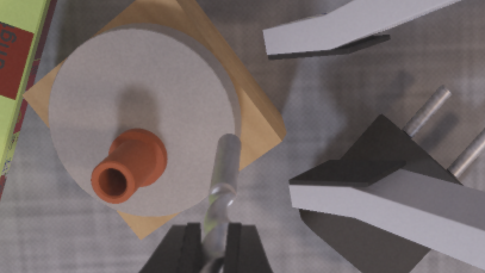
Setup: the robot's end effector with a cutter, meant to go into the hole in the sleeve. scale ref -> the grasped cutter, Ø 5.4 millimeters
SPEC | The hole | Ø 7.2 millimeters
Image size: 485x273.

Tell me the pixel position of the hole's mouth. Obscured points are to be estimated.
[112, 182]
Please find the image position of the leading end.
[229, 144]
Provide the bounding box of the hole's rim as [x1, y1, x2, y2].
[97, 168, 126, 197]
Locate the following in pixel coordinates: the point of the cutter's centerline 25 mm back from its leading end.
[224, 184]
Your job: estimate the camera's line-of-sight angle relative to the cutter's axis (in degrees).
19
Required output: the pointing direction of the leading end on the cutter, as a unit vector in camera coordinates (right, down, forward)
[0.00, -0.42, 0.91]
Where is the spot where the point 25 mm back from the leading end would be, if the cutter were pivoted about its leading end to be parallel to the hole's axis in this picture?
[202, 179]
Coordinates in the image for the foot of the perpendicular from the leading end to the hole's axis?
[108, 186]
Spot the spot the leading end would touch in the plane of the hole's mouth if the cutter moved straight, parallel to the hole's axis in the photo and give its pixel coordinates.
[231, 140]
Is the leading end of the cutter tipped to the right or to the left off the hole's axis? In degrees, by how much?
10° left
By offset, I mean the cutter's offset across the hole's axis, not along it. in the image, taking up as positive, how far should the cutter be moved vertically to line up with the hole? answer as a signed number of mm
-11.9 mm
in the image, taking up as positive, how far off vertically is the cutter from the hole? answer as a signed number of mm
+11.9 mm
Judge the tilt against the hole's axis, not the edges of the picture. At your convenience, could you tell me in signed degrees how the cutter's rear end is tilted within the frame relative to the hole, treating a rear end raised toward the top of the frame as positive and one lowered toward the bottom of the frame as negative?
-2°
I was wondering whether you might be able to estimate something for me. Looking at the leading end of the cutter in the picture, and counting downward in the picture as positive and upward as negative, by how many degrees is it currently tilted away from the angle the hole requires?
-2°
